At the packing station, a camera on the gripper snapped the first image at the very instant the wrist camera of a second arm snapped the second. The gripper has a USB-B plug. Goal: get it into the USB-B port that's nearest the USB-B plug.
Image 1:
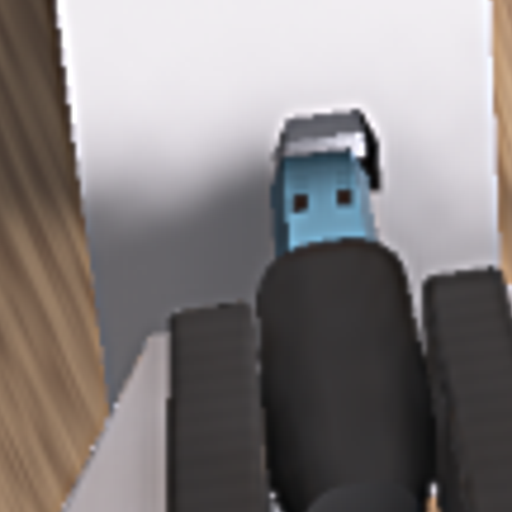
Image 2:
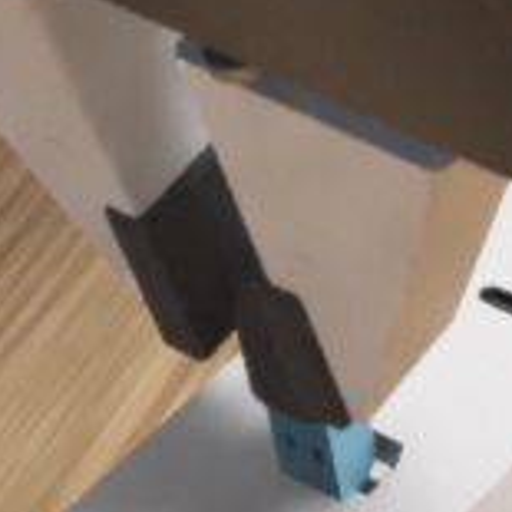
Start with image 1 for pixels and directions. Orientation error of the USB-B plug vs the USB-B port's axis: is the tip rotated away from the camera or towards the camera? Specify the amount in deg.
0 deg

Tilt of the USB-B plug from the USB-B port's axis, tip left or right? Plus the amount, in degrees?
0 deg

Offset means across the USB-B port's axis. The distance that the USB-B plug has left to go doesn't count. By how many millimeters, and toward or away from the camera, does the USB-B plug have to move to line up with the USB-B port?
2.8 mm toward the camera.

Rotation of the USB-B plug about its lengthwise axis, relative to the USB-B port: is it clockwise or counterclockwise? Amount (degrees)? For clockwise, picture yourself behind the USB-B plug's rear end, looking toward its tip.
0 deg

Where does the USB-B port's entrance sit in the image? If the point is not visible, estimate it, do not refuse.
[326, 156]

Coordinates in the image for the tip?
[318, 188]

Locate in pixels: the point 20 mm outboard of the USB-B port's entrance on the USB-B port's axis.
[355, 364]

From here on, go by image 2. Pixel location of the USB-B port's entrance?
[358, 456]

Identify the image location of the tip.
[334, 468]

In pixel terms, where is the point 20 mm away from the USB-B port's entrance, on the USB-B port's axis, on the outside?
[328, 303]

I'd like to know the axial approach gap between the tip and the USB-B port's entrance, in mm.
0.2

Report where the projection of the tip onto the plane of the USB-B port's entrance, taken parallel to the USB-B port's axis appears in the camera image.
[334, 469]

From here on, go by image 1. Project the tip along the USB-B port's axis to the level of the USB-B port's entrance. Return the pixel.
[318, 186]

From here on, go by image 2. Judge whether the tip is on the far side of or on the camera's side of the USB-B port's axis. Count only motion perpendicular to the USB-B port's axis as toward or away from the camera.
Camera's side
